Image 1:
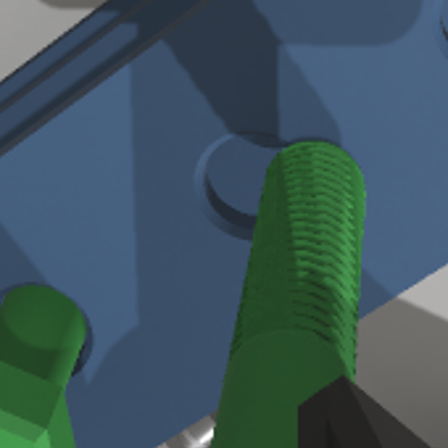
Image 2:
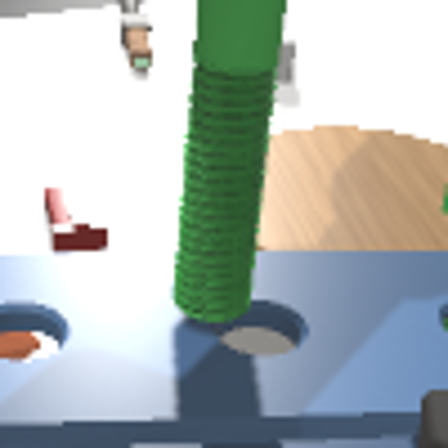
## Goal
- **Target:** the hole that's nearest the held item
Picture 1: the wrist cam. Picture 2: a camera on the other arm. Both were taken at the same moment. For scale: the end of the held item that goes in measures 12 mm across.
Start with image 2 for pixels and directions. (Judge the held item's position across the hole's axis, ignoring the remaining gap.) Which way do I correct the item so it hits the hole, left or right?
right

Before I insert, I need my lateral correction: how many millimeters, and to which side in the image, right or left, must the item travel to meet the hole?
8 mm, right

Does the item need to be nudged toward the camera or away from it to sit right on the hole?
Toward it
